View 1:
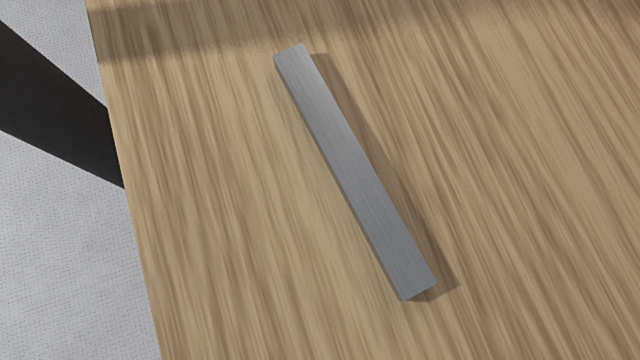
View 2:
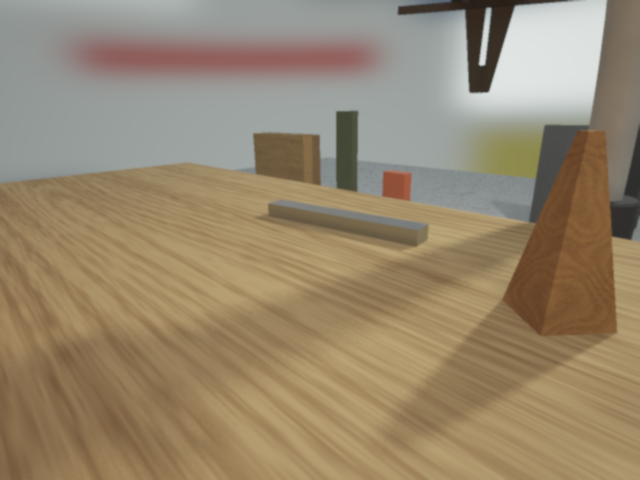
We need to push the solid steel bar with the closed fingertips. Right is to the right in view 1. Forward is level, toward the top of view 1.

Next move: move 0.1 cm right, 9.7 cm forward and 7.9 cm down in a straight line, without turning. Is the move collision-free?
No.
